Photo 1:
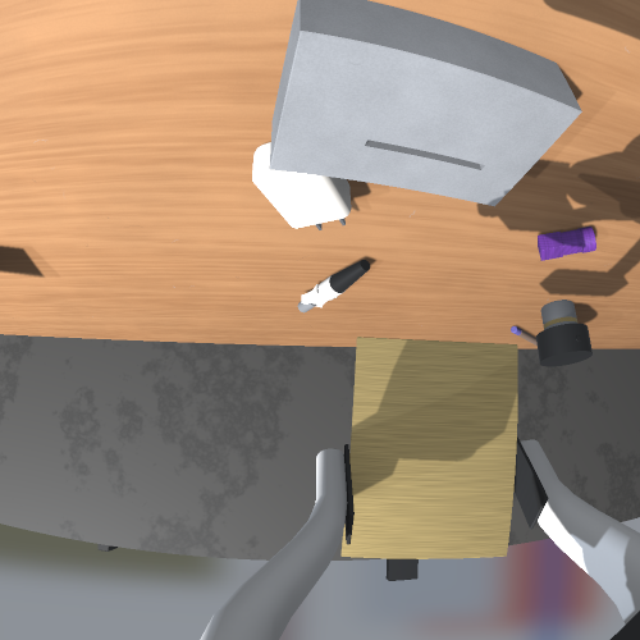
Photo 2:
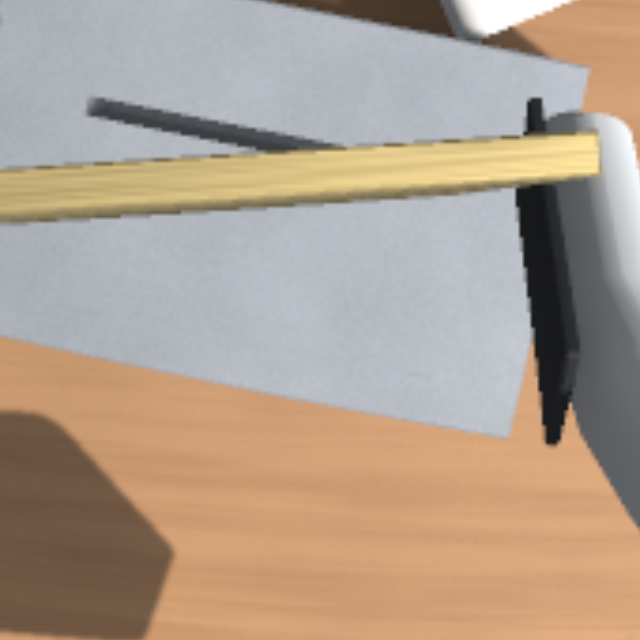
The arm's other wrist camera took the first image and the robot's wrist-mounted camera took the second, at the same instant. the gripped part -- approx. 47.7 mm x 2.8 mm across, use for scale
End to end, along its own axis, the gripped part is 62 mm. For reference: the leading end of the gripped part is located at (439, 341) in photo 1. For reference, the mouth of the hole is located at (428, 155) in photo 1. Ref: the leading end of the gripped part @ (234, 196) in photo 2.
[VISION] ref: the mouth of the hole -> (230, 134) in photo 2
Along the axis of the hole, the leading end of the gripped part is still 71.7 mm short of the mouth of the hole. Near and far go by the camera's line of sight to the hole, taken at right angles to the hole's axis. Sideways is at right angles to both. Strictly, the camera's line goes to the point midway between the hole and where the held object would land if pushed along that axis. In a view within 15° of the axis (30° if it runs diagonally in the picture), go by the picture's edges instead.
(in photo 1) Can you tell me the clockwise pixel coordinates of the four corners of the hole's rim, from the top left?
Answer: (367, 139), (485, 165), (481, 170), (364, 145)
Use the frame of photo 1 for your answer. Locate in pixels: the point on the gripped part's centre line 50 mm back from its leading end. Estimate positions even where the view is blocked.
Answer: (430, 518)
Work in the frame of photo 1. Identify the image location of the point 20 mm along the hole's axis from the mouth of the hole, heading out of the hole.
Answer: (436, 198)
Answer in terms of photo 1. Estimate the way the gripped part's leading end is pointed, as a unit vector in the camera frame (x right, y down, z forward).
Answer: [0.08, -0.97, 0.24]
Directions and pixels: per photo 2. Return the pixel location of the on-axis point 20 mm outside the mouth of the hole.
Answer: (219, 141)
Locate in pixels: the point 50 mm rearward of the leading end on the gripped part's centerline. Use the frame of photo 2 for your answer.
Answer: (221, 183)
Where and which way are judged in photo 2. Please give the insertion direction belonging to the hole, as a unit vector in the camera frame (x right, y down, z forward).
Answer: [0.02, -0.06, 1.00]
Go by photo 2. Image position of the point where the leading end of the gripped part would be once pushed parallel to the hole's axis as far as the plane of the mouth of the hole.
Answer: (270, 152)
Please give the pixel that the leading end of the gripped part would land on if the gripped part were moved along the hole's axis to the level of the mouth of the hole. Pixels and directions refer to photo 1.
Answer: (412, 148)
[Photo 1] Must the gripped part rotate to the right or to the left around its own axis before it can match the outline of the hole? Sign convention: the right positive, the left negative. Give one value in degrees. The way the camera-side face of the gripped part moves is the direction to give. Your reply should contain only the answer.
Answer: 15
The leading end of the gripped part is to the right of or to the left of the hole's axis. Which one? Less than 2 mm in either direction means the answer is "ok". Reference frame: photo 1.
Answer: Left
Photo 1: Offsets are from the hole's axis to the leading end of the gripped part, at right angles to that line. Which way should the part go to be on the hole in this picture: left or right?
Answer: right
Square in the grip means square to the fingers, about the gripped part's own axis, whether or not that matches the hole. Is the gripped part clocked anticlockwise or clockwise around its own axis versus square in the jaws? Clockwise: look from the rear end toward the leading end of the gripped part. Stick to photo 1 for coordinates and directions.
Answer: Anticlockwise
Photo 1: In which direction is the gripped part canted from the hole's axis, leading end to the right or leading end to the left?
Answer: Right
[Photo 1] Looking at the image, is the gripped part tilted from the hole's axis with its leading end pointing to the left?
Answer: No
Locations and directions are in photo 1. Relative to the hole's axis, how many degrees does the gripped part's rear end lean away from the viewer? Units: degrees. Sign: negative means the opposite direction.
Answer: 5
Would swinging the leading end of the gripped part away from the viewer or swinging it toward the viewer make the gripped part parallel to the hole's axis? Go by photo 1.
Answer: Away
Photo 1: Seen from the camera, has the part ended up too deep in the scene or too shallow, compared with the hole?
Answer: Too shallow
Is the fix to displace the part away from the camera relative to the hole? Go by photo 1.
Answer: Yes
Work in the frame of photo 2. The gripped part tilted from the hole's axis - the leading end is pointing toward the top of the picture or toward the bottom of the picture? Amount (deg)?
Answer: Down, 7°
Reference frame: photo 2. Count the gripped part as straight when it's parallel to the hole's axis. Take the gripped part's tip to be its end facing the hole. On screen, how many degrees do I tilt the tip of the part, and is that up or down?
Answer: 7°, up
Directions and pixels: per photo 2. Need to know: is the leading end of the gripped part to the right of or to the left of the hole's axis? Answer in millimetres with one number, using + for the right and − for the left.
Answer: 6.4
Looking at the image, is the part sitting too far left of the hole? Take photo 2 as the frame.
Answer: No
